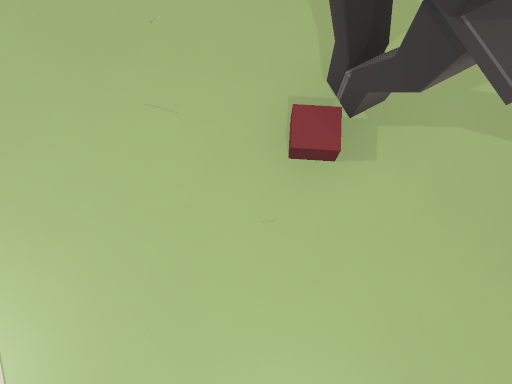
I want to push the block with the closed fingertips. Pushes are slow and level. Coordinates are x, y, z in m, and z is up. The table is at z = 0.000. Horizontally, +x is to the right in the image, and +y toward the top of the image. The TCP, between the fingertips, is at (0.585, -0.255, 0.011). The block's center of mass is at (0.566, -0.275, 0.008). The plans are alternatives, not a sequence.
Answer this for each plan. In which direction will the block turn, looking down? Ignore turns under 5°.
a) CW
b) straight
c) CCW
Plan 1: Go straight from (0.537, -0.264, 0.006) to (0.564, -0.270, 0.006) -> a
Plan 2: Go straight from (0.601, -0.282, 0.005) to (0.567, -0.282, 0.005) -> a
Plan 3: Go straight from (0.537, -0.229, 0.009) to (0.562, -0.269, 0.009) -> c
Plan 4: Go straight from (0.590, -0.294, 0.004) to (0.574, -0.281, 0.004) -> a
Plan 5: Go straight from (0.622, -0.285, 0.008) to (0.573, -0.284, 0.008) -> a
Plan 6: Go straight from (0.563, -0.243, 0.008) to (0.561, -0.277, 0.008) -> c
